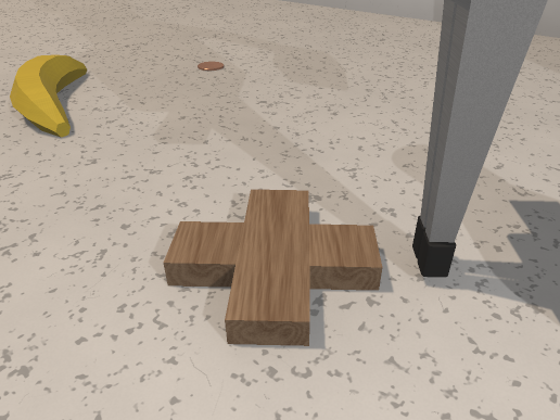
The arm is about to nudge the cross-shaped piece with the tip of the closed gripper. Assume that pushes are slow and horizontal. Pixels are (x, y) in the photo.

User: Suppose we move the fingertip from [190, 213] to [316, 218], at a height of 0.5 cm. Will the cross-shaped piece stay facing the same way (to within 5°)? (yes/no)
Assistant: no
